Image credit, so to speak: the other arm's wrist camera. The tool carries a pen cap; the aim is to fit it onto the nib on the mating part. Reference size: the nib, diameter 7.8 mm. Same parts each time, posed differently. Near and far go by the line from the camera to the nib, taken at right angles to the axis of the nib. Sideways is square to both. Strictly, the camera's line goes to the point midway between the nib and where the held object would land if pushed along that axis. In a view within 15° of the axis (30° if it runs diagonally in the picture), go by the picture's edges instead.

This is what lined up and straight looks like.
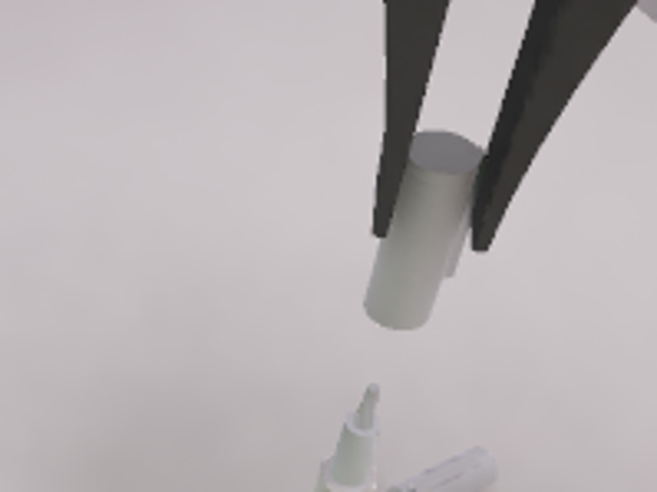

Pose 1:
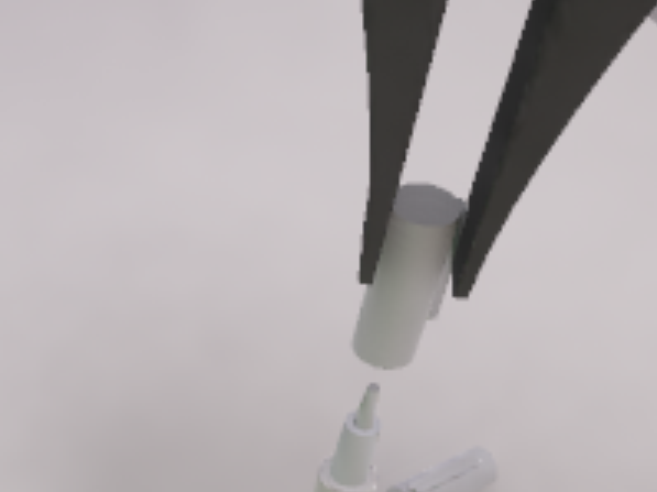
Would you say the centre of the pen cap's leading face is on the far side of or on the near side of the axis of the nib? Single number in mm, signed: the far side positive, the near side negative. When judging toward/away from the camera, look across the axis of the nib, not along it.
2.4
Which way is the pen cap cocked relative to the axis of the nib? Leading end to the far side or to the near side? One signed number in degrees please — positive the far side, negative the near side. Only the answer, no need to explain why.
0
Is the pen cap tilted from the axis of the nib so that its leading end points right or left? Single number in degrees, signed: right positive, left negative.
0

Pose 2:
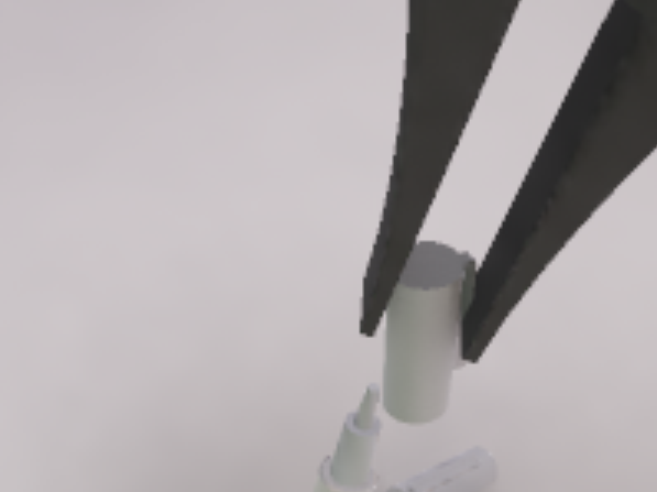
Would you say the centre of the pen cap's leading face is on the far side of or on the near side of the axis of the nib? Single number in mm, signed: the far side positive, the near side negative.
-5.1
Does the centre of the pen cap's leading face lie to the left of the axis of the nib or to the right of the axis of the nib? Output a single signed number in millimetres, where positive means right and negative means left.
7.9
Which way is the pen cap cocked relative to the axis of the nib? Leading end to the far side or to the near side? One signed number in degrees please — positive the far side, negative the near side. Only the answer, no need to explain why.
4
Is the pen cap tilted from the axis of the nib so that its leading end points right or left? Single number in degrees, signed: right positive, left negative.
10

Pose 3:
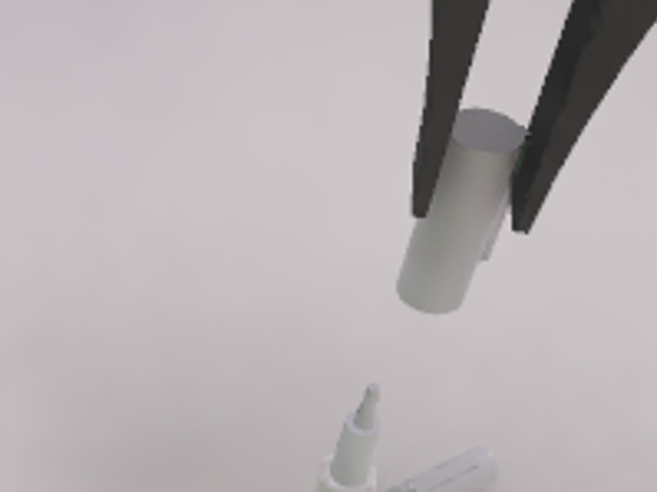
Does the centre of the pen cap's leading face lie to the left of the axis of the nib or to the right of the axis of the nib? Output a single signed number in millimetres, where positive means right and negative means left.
4.5
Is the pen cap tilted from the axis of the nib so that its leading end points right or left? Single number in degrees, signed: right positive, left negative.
-1

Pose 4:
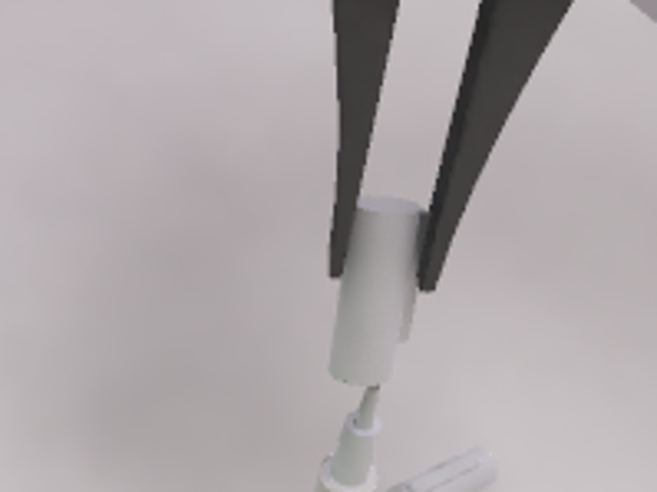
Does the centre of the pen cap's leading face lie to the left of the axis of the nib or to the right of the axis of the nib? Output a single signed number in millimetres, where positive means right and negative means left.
-3.2
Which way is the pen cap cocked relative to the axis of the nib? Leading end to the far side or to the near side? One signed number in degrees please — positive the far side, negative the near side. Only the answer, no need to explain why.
-21
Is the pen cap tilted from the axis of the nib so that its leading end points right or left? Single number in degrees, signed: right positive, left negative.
6

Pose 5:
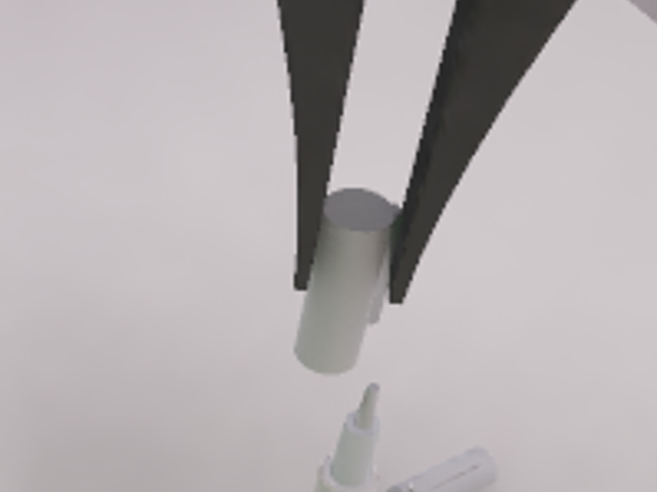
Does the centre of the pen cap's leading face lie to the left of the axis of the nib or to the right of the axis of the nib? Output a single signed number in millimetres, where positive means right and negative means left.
-9.9
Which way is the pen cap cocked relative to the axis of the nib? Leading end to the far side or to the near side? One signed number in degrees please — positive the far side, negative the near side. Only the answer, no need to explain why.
0
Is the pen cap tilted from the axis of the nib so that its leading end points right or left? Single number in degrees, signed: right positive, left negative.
1

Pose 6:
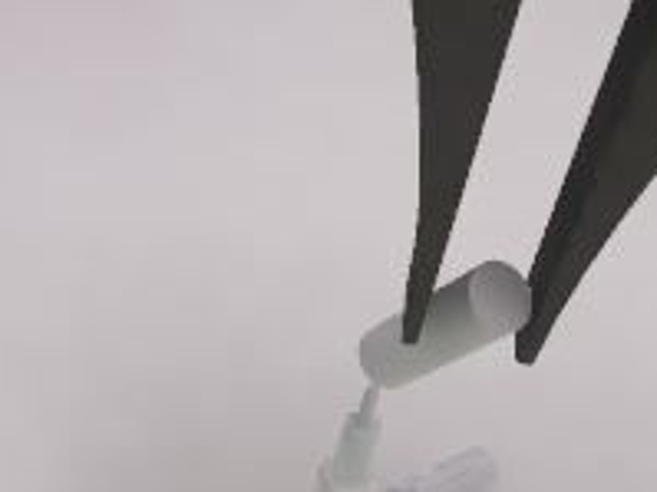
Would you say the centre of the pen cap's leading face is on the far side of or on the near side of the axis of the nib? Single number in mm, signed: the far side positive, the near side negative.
-3.7
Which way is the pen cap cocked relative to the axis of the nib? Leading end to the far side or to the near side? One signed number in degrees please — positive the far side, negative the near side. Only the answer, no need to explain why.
21
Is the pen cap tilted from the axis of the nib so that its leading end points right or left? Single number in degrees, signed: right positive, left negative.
-27

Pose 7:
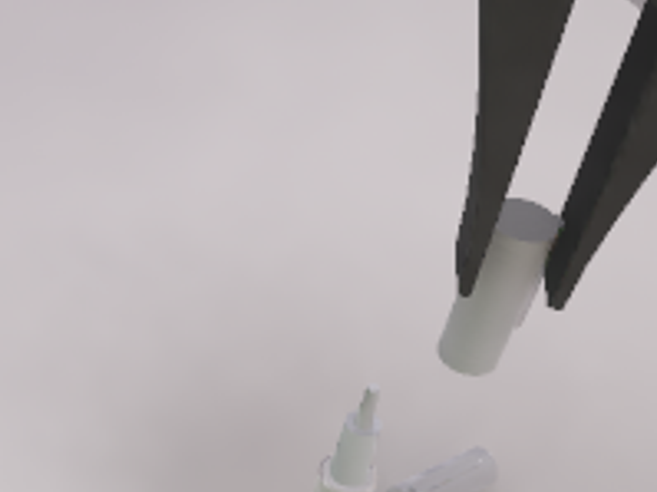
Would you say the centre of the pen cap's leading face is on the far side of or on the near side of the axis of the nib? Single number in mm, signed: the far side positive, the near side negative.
13.0
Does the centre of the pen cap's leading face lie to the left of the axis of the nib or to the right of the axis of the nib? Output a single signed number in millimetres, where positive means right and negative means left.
14.4
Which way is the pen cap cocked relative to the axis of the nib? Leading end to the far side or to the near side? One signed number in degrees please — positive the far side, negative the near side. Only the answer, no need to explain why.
1
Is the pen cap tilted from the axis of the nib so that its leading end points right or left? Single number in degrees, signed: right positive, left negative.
-2
